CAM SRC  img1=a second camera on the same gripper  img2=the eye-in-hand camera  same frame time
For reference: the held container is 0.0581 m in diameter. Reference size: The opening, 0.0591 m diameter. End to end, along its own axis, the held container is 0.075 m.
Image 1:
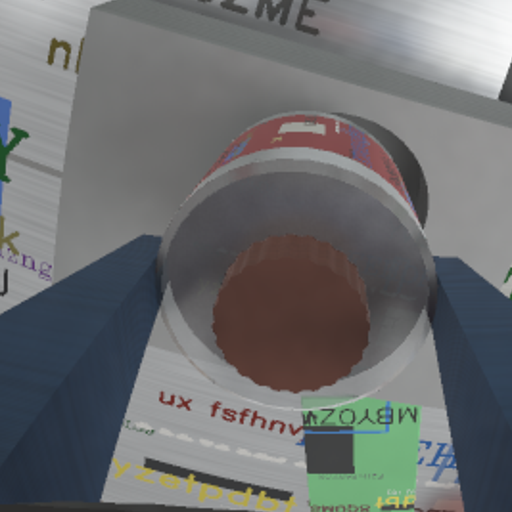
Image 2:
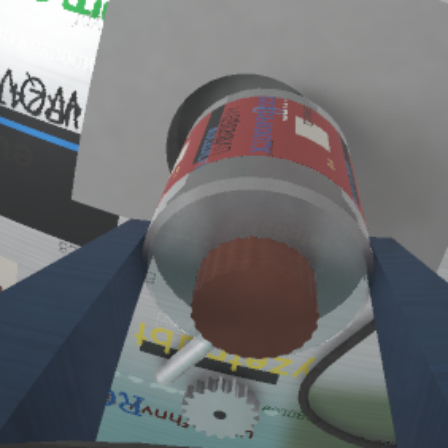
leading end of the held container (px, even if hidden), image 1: [306, 206]
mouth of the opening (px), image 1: [331, 205]
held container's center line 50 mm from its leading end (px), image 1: [297, 274]
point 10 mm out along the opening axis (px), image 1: [331, 220]
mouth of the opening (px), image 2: [247, 155]
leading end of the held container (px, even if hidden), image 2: [266, 165]
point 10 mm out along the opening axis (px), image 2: [244, 165]
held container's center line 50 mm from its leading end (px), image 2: [259, 252]
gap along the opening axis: 4.7 mm
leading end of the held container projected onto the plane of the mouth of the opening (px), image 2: [267, 161]
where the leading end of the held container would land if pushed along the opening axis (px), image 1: [307, 200]
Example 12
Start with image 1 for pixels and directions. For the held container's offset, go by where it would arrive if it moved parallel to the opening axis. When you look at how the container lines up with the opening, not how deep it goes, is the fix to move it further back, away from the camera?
Yes
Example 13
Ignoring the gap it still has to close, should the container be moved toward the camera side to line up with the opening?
No
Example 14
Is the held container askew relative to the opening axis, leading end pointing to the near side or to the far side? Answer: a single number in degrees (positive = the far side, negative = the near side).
7.6
